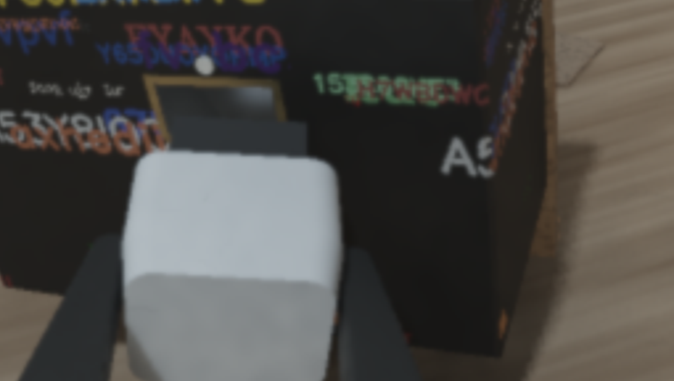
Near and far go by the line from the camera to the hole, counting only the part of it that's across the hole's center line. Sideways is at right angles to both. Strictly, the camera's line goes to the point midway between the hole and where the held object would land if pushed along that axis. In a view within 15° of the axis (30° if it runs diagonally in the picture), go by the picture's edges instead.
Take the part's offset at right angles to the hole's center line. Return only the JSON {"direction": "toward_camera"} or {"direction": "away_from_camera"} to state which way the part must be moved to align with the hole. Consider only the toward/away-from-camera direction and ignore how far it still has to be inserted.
{"direction": "away_from_camera"}
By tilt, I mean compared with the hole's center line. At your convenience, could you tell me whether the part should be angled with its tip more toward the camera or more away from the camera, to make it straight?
Toward
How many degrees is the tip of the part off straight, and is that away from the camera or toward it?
12°, away from the camera
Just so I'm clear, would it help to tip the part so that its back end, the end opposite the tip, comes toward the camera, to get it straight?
No
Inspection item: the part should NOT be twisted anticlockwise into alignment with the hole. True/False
False
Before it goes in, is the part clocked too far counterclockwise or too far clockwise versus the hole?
clockwise
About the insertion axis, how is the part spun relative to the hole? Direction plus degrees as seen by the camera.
CW 14°
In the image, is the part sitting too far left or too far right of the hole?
Right
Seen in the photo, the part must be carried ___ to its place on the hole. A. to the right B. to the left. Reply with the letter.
B
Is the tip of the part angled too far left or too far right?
Too far left
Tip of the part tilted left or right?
Left
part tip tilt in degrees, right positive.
-17
